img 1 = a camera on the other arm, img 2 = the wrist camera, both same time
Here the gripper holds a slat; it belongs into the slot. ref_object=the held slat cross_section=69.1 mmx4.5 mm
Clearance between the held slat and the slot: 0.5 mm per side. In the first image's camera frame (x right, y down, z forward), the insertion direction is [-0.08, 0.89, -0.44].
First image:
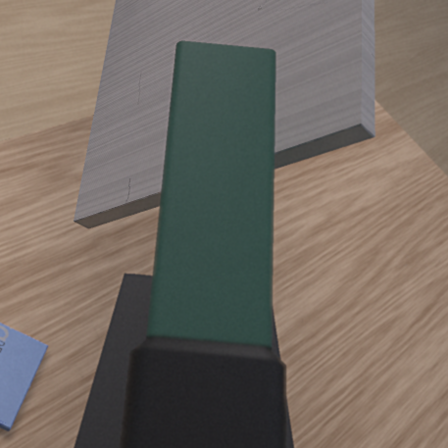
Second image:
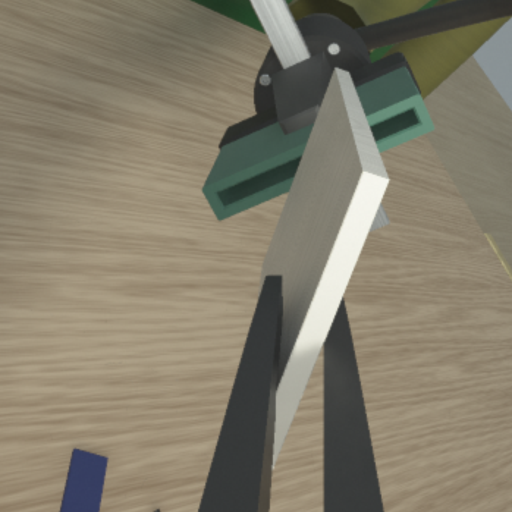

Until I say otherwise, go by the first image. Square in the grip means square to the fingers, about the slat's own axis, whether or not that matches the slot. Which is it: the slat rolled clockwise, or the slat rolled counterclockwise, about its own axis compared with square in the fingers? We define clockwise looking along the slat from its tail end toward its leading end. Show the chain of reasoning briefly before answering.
Across its leading end, its midline runs from (80, 225) to (368, 131)
Square in the fingers, that would run from (45, 202) to (390, 168)
So it's rolled about 20° clockwise
Answer: clockwise
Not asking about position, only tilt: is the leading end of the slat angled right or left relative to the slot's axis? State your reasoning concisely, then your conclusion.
Leading end at (199, 186)
30 mm back along its center line: (213, 59)
If it were straight, that would be at (208, 64)
The difference has a component of 4.9 px right
At about 4.82 px/mm, that's 4.9 / 4.82 = 1.0 mm
Its tail end leans asin(1.0 / 30) = 2° that way, so its leading end points left
Answer: left
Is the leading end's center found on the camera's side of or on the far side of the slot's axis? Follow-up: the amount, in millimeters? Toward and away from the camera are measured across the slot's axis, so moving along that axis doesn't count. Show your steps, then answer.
The first image: leading end at (199, 186), slot at (201, 198)
The second image: leading end at (304, 171), slot at (316, 159)
Let g be the gap along the axis, d the offset away from the first image's camera, and s the offset to the right in the first image
s ≈ -0.5 mm
In the first image it looks 2.2 mm out along the axis: 0.86 g - 0.51 d = 2.2
In the second image it looks -3.6 mm across the axis (right is positive): -0.9 d - 0.43 s = -3.6
Solving: g = 5.1 mm, d = 4.2 mm
Answer: far side, 4.2 mm
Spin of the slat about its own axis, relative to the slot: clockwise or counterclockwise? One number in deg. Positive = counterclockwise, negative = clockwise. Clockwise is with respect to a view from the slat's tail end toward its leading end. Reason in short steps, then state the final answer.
Across its leading end, its midline runs from (80, 225) to (368, 131)
Matched to the slot, that would run from (187, 256) to (218, 70)
So it's rolled about 45° counterclockwise
Answer: 45
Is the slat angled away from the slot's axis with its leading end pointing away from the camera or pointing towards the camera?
away
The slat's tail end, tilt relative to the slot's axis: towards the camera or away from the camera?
towards
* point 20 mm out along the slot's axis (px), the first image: (207, 109)
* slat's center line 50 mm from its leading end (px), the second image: (303, 238)
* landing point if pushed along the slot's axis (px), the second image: (304, 165)
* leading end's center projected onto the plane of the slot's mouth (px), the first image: (197, 209)
